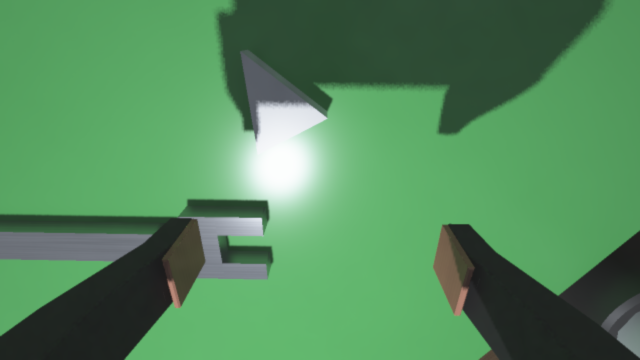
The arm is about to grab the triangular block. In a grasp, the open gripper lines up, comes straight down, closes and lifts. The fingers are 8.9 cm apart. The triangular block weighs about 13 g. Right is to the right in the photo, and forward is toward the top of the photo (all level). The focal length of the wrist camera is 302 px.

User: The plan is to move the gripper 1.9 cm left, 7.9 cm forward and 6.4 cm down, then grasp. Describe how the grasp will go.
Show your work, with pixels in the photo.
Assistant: Open fingertips: (185, 15) and (378, 17)
Their height above the table: 0.8 cm
Way in: clear.
Between the pads: nothing. They close 0.4 cm to the side of it.
Answer: The fingers miss it, and close on air.

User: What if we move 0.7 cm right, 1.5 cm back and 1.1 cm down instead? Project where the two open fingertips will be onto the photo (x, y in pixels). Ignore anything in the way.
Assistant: (232, 252) and (437, 257)

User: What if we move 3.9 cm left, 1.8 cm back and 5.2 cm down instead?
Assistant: (173, 209) and (331, 213)

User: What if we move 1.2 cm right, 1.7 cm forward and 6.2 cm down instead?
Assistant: (262, 145) and (427, 148)

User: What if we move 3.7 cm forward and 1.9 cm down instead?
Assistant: (204, 132) and (437, 136)

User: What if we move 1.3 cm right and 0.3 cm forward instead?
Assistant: (235, 234) and (474, 239)

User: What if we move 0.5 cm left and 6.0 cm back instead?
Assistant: (213, 344) and (405, 349)

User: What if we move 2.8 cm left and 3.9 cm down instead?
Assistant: (175, 191) and (353, 195)
